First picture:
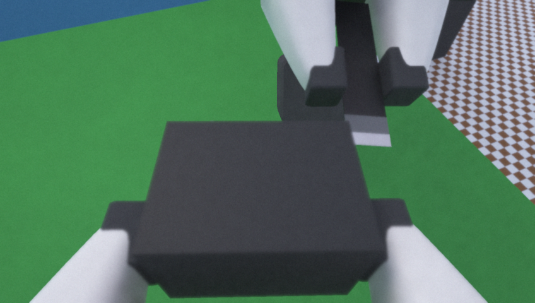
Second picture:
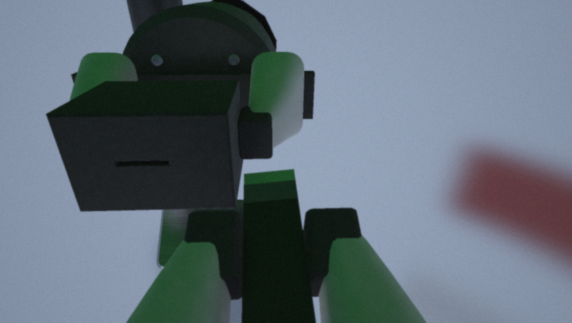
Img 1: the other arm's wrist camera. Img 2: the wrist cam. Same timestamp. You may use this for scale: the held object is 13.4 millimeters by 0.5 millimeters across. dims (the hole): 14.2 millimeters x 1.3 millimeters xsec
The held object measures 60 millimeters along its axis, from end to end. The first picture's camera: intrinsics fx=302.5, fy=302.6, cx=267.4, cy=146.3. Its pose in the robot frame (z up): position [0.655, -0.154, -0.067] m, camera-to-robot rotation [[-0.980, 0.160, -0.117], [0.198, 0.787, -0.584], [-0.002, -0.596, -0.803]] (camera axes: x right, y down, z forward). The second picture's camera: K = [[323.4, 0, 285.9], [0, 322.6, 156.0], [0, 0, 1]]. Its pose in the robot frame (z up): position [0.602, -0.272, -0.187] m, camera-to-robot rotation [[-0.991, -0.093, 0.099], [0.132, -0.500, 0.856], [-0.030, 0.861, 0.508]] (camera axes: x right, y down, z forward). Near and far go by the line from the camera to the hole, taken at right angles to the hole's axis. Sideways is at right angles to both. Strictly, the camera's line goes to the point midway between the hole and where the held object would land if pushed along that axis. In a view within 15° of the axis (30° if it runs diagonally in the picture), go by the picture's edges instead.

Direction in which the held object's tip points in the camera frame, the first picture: [-0.03, 0.91, -0.42]
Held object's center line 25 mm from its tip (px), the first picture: [360, 76]
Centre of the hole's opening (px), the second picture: [142, 163]
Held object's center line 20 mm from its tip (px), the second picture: [273, 236]
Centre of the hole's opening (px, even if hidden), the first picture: [253, 158]
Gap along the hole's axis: 3.4 mm
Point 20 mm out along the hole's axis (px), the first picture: [254, 110]
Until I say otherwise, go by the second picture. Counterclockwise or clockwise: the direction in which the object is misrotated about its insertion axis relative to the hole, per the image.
counterclockwise
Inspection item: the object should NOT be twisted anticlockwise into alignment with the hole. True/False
True
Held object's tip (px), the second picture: [269, 172]
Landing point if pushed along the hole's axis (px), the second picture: [269, 165]
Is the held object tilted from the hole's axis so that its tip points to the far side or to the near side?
Near side
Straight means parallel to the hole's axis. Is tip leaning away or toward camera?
toward
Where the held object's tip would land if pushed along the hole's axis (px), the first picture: [371, 154]
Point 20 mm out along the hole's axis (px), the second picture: [109, 207]
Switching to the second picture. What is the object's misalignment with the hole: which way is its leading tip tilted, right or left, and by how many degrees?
Left, 8 degrees
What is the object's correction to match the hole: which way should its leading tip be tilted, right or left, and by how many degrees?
Right, 8 degrees
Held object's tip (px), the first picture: [369, 145]
